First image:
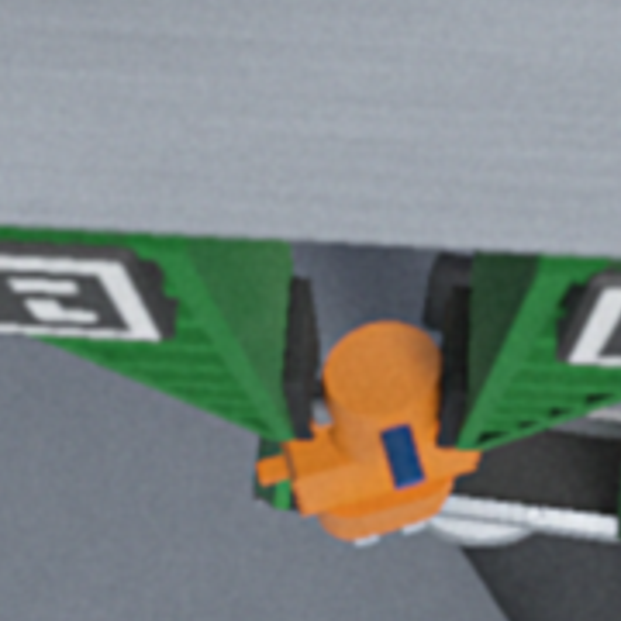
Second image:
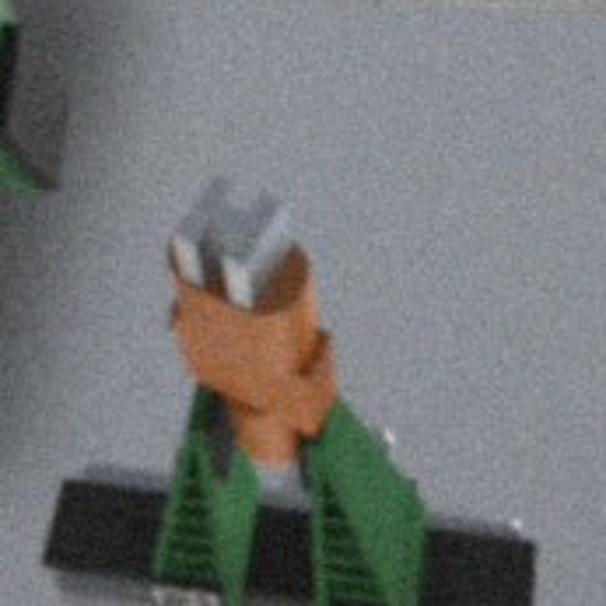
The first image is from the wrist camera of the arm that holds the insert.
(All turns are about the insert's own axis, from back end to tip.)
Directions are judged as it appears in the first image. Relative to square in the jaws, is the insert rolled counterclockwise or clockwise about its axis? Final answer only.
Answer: counterclockwise
